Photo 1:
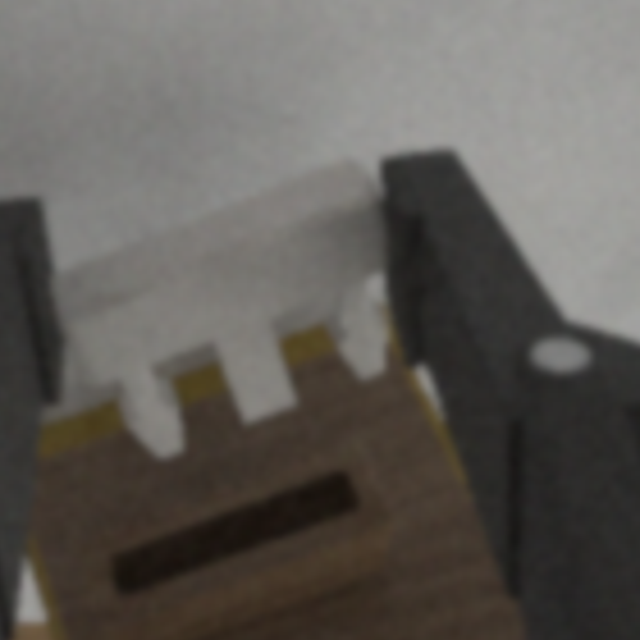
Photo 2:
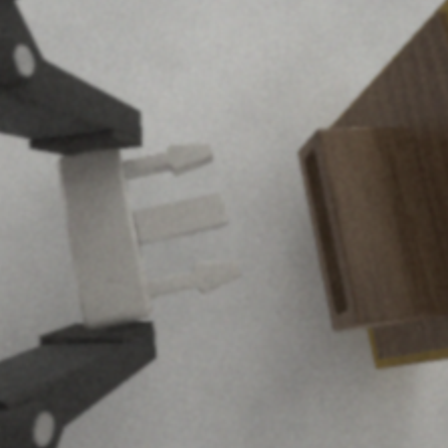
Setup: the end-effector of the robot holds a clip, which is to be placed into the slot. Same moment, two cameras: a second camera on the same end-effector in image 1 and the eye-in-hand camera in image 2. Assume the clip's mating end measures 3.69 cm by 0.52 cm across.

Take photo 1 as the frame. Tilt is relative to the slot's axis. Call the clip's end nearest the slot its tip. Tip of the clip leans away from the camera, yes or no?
No
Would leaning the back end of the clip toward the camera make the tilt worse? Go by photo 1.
No
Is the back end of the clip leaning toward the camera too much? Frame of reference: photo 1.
No
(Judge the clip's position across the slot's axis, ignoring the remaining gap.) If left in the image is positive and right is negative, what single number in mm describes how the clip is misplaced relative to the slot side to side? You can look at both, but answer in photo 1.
-6.3 mm
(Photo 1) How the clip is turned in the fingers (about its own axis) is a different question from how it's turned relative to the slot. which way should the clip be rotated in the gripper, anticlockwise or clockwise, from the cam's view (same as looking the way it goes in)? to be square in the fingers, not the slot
clockwise
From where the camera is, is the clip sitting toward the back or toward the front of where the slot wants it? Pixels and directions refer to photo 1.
back
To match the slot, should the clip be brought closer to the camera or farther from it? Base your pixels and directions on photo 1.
Closer
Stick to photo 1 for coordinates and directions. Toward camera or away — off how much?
11.9 mm away from the camera.
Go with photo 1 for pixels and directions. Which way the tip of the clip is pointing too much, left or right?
It points too much to the right.
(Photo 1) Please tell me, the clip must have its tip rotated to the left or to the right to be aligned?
To the left.
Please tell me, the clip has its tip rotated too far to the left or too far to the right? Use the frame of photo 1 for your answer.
Too far to the right.
